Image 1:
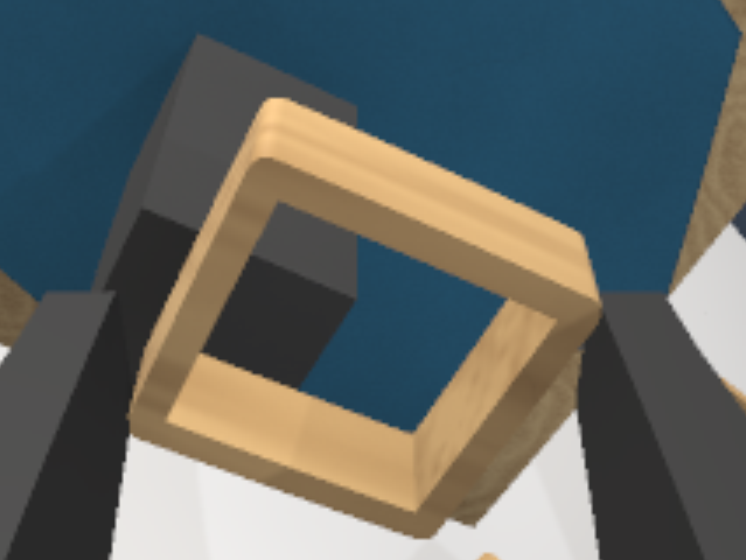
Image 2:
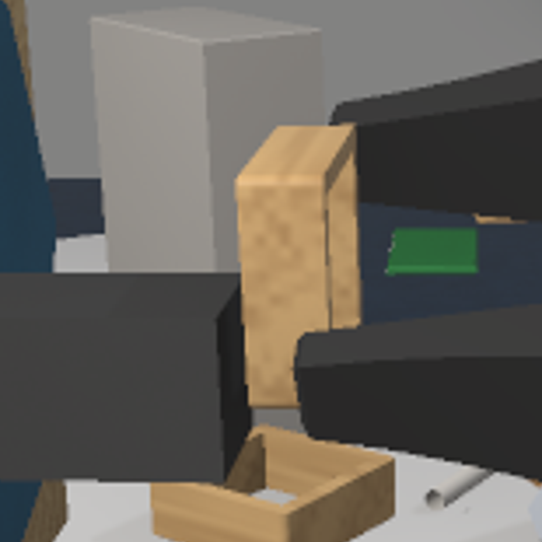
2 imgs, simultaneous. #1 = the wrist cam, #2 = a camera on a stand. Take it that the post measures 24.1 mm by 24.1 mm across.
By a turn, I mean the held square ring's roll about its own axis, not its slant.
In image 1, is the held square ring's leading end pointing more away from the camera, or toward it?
Away
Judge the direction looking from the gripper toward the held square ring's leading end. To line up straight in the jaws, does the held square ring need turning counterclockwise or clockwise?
Counterclockwise
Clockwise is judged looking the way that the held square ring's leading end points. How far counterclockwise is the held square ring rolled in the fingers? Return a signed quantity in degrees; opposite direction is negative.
-26
